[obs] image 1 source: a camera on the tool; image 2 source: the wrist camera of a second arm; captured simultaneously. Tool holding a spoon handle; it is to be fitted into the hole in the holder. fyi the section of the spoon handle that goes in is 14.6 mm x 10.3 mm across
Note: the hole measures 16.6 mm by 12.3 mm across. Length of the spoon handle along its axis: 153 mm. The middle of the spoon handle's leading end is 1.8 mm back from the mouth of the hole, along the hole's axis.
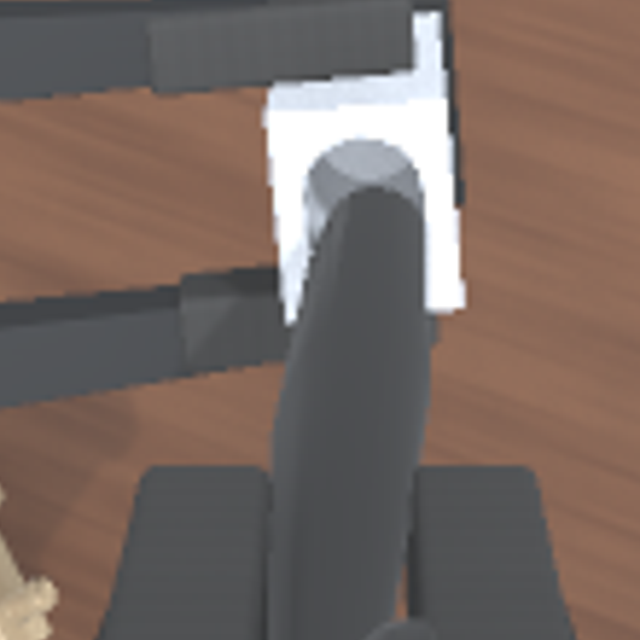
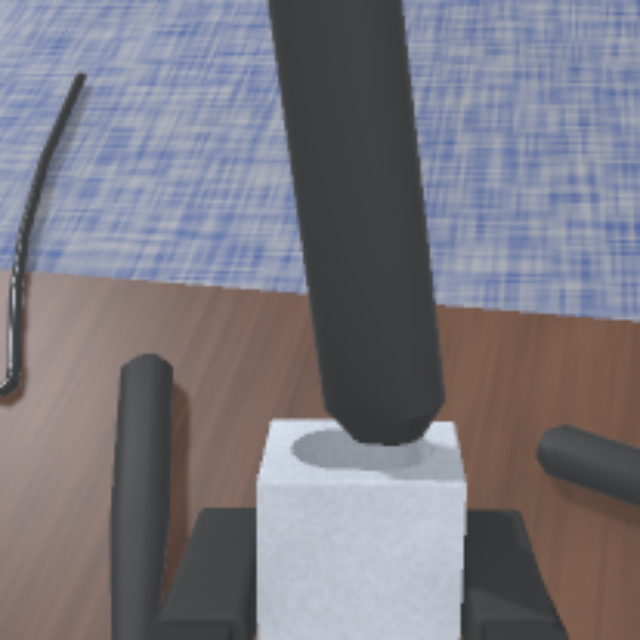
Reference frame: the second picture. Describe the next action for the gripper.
Swing the spoon handle's back end 8 deg right, pivoting on its leading end. Twist it 29 deg counterclockwise, as seen from its back end. Shift the spoon handle 2.9 mm left. Then push it straight in.
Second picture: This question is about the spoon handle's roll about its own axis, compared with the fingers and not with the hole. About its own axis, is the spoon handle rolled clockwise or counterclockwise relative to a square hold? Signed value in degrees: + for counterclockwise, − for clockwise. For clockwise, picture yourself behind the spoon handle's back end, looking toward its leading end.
-23
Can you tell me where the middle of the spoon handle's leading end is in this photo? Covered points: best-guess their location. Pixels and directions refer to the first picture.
x=367, y=247
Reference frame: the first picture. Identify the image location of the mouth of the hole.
x=365, y=214
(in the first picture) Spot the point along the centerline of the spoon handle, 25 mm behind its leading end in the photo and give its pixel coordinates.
x=361, y=309
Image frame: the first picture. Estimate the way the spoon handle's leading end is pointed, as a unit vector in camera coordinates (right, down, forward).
[-0.04, -0.11, 0.99]
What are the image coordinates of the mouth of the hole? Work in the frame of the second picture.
x=363, y=448
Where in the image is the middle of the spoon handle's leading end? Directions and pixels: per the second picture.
x=388, y=434
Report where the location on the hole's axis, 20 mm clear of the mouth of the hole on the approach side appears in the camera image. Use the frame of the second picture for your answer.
x=366, y=282
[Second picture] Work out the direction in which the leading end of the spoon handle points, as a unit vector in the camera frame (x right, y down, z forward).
[0.10, 0.96, 0.26]
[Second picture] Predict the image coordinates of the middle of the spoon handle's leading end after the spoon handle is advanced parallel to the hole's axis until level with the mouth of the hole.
x=388, y=448
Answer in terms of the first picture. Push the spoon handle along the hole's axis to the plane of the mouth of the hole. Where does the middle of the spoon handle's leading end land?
x=367, y=241
